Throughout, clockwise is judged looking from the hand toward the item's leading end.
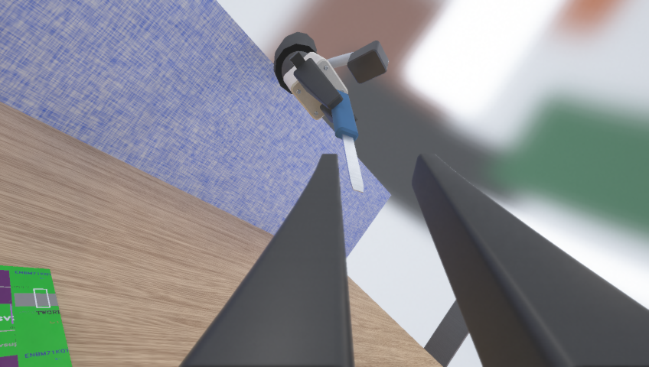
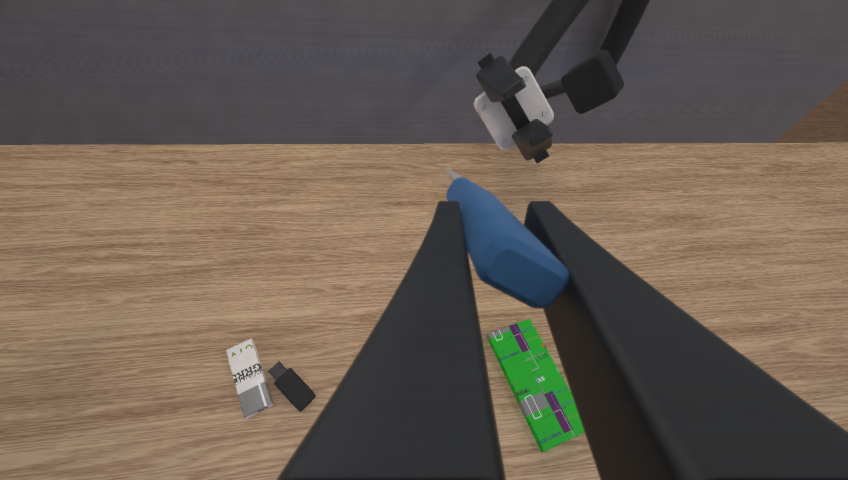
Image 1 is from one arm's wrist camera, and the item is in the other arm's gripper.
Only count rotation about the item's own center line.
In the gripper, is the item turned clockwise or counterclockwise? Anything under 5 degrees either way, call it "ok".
Clockwise
